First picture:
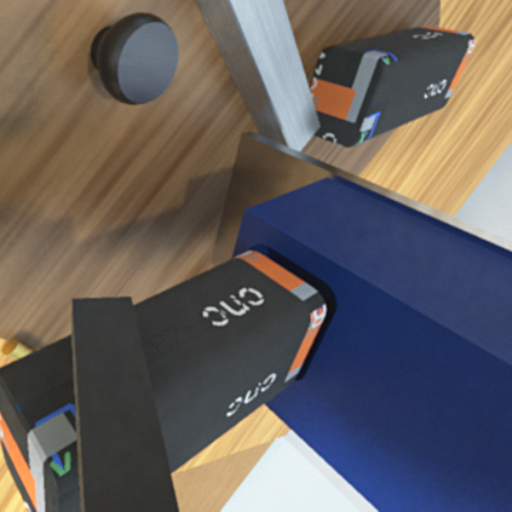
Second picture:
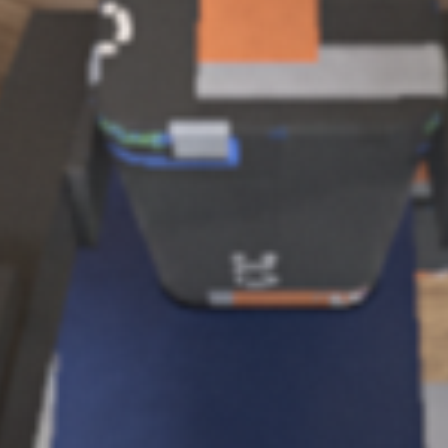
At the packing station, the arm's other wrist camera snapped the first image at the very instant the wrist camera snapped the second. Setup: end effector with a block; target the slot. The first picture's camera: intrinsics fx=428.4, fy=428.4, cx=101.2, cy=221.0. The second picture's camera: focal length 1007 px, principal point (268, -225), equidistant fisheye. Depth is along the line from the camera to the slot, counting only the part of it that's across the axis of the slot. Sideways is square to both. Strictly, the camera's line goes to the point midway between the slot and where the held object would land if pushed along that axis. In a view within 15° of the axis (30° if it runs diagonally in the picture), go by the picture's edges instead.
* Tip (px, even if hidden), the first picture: (269, 317)
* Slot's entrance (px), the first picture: (275, 313)
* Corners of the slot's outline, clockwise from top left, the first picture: (252, 236), (344, 294), (298, 389), (225, 327)
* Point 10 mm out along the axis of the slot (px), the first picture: (255, 325)
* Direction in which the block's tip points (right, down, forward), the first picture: [0.83, -0.27, 0.49]
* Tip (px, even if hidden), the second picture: (268, 229)
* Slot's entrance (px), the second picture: (268, 234)
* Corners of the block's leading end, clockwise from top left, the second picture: (171, 161), (366, 161), (372, 297), (164, 297)
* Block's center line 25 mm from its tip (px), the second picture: (268, 186)
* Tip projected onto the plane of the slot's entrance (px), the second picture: (268, 234)
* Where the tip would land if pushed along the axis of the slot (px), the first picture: (275, 313)

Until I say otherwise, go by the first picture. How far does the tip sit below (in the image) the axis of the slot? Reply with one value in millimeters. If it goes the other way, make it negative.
0.1

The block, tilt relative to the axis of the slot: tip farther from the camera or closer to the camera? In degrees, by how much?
0°

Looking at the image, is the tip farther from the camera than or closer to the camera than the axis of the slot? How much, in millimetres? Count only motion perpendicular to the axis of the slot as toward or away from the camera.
0.0 mm

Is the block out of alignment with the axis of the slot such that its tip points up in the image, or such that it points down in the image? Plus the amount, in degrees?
0°

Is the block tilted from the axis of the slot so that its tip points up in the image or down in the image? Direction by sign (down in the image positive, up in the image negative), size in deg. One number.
0

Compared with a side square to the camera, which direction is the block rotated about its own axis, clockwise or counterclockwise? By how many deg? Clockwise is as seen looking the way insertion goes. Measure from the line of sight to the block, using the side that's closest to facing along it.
26° counterclockwise
